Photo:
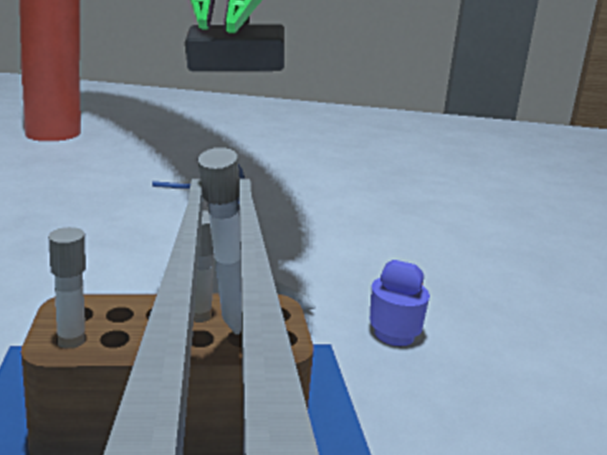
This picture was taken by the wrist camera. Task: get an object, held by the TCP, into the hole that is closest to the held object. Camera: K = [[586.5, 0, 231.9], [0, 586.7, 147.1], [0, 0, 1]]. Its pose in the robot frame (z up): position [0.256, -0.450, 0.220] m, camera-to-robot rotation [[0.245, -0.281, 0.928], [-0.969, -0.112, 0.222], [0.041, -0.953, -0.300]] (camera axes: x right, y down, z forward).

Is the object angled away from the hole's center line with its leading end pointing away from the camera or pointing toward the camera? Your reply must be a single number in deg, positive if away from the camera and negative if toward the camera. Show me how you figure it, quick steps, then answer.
If it were straight, the object would be seen about 55° from end-on
It's seen about 42° from end-on
Its top leans 55 - 42 = 13° toward the camera, so its leading end points away from the camera
Answer: 13
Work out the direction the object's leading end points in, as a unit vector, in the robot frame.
[0.24, -0.07, -0.97]
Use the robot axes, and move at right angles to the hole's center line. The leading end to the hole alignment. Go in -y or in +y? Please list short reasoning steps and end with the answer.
Move right ≈ 1.8 mm, along [0.20, -0.98, 0.00]
Move away from the camera ≈ 1.0 mm, along [0.98, 0.20, 0.00]
y: 1.8 × -0.98 + 1.0 × 0.2 = -1.6 mm
Answer: -y
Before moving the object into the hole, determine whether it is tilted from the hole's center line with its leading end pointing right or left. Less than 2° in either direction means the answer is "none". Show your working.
Leading end at [237, 331]
50 mm back along its center line: [225, 225]
If it were straight, that would be at [243, 208]
The difference has a component of 16.7 px left
At about 2.94 px/mm, that's 16.7 / 2.94 = 5.7 mm
Its top leans asin(5.7 / 50) = 7° that way, so its leading end points right
Answer: right
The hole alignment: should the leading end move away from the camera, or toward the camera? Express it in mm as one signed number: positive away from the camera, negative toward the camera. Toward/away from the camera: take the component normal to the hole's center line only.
1.0
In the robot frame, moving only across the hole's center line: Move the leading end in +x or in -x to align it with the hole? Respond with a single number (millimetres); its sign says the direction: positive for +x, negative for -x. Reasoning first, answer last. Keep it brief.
Move right ≈ 1.8 mm, along [0.20, -0.98, 0.00]
Move away from the camera ≈ 1.0 mm, along [0.98, 0.20, 0.00]
x: 1.8 × 0.2 + 1.0 × 0.98 = 1.3 mm
Answer: 1.3
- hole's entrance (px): [241, 338]
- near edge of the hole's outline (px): [241, 347]
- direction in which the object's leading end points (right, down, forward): [0.08, 0.86, 0.50]
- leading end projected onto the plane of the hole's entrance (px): [236, 339]
